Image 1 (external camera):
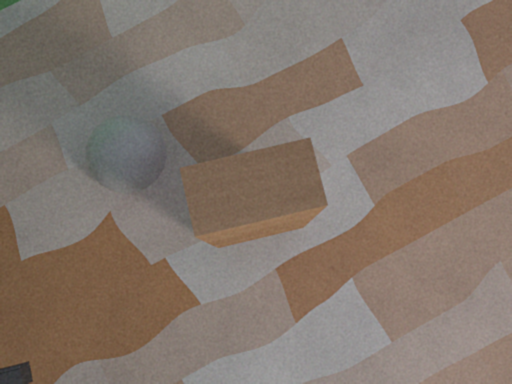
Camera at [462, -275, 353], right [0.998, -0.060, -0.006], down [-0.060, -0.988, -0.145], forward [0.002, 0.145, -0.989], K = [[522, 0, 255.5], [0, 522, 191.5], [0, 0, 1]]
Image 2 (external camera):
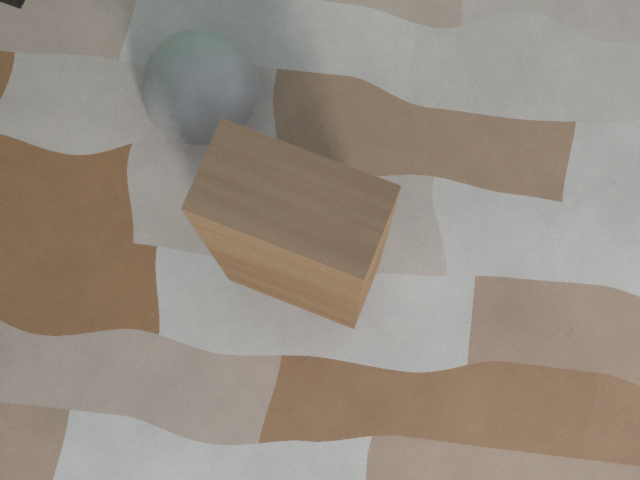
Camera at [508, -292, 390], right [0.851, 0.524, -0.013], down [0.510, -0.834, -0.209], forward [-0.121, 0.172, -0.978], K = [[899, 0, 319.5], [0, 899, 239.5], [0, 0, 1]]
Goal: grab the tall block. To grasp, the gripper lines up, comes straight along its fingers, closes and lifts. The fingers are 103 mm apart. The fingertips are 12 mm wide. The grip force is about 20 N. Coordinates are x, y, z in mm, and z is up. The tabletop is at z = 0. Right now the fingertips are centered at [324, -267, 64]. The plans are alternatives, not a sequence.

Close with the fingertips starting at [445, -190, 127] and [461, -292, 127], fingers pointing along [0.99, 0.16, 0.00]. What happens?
It's held firmly, and lifts cleanly.

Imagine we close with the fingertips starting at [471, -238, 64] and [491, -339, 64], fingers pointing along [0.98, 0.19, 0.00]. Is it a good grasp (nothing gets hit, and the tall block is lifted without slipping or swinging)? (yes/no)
no

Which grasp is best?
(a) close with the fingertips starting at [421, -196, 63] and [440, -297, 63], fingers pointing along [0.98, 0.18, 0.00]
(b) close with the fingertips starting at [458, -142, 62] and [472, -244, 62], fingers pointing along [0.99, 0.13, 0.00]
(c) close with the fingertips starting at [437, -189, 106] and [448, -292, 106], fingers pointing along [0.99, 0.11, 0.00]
(c)

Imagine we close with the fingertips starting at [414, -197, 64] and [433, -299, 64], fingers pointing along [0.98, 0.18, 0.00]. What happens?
The fingers miss it, and close on air.
